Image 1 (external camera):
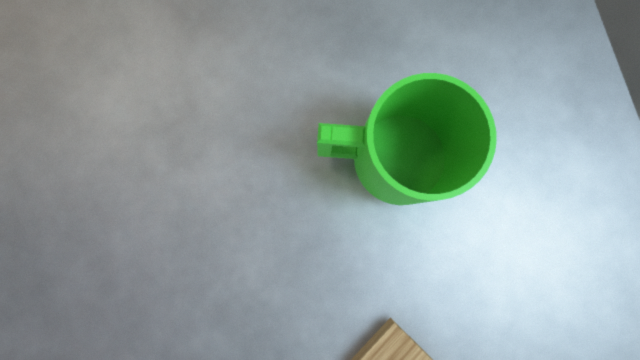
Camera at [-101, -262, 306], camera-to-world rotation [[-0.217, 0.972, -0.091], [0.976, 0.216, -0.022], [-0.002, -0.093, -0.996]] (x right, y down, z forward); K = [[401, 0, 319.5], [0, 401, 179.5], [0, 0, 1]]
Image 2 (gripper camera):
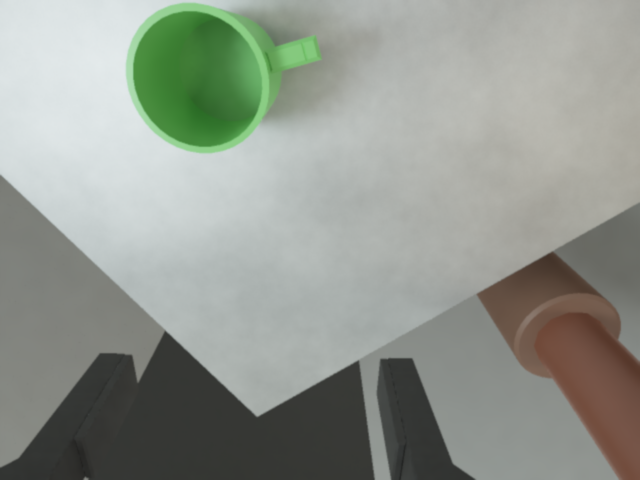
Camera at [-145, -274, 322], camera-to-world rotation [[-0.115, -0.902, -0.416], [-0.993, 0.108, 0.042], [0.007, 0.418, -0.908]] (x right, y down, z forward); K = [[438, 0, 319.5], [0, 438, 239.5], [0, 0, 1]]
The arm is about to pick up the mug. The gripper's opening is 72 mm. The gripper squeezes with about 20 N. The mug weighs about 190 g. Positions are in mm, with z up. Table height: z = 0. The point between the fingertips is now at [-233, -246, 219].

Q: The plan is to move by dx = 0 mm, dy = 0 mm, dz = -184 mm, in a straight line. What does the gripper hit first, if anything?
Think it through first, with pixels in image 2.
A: Path of the gripper's tip: [257, 373] to [290, 185]
Height above the table: 219 mm to 36 mm
Nothing is in the way.
Answer: Nothing
